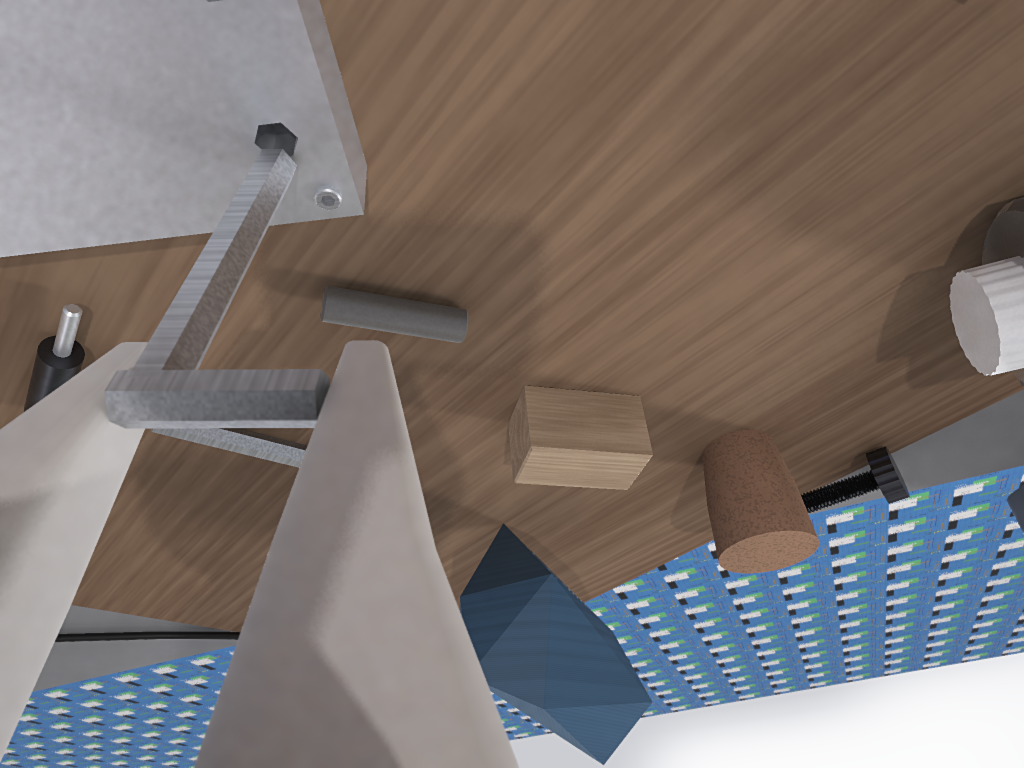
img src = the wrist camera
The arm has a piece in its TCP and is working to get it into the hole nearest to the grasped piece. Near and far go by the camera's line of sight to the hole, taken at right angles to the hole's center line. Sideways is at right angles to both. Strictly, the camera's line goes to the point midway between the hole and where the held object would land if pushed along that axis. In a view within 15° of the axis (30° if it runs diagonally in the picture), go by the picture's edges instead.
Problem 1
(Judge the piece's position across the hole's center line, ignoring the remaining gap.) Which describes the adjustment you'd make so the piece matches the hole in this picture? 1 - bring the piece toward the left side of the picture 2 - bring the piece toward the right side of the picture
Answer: 1

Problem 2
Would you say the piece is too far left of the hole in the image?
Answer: No

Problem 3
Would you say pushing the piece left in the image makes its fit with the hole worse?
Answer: No

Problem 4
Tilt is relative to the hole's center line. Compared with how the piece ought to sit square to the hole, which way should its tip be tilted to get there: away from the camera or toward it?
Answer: Toward it

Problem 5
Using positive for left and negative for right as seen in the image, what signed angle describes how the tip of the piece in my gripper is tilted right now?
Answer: -9°

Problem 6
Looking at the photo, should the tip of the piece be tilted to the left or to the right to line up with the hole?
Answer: To the left.

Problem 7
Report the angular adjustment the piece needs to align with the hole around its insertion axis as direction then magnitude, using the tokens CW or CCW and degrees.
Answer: CCW 3

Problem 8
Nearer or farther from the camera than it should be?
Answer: farther

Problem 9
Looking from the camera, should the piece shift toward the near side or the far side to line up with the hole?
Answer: Near side

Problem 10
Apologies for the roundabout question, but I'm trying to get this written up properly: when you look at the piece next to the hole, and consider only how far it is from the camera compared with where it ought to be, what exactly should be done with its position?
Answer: Move it closer to the camera
